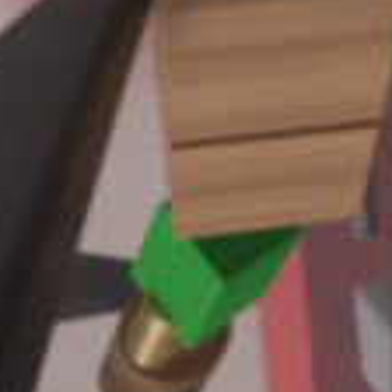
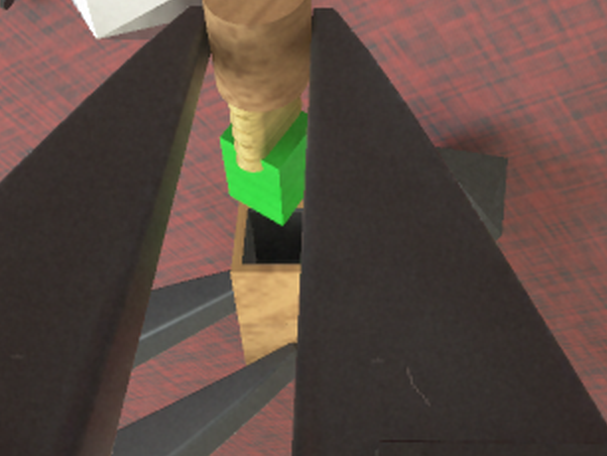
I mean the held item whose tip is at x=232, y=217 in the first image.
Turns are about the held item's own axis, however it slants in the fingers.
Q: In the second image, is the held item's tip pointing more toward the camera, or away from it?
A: away
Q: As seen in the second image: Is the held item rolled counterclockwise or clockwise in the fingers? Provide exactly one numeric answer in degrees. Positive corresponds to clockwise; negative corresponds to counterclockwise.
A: +31
